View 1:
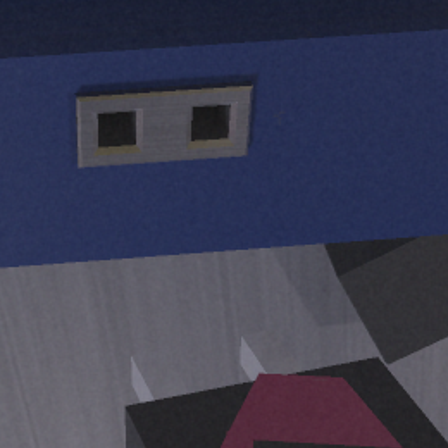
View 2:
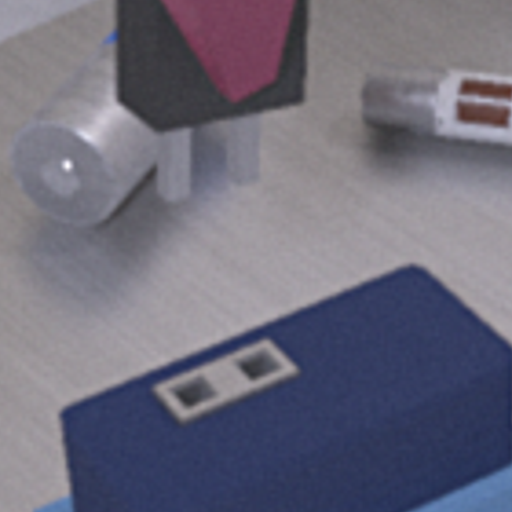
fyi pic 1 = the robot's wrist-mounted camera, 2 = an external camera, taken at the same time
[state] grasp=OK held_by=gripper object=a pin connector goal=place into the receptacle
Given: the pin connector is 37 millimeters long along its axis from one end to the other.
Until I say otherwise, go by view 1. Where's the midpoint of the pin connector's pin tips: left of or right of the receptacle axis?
left

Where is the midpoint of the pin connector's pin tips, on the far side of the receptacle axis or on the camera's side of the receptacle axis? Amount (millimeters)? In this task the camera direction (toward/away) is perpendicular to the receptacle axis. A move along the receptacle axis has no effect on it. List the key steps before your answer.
View 1: tip at (202, 356), receptacle at (164, 129)
View 2: tip at (208, 187), receptacle at (226, 378)
Let g be the gap along the axis, d the offset away from view 1's camera, and s the offset to the right in view 1
s ≈ -2.5 mm
In view 1 it looks 23.6 mm out along the axis: 0.53 g + 0.85 d + 0.01 s = 23.6
In view 2 it looks 28.8 mm out along the axis: 0.77 g - 0.49 d + 0.42 s = 28.8
Solving: g = 40.4 mm, d = 2.6 mm
So: 2.6 mm to the far side

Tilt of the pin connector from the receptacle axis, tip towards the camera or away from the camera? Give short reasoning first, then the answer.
If it were straight, the pin connector would be seen about 42° from end-on
It's seen about 39° from end-on
Its tail end leans 42 - 39 = 3° towards the camera, so its tip points away from the camera
So: away

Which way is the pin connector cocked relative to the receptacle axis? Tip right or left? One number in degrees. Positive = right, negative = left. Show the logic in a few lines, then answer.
Tip at (202, 356)
10 mm back along its center line: (236, 411)
If it were straight, that would be at (219, 422)
The difference has a component of 19.1 px right
At about 10.19 px/mm, that's 19.1 / 10.19 = 1.9 mm
Its tail end leans asin(1.9 / 10) = 11° that way, so its tip points left
So: -11
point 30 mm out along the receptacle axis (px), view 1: (204, 271)
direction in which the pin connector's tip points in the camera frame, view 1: [-0.26, -0.57, 0.78]
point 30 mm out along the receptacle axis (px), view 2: (213, 229)
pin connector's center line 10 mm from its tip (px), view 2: (209, 126)
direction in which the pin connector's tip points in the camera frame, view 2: [-0.02, 0.91, 0.42]
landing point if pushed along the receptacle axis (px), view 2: (226, 392)
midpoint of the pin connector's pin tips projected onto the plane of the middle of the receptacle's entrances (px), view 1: (150, 151)
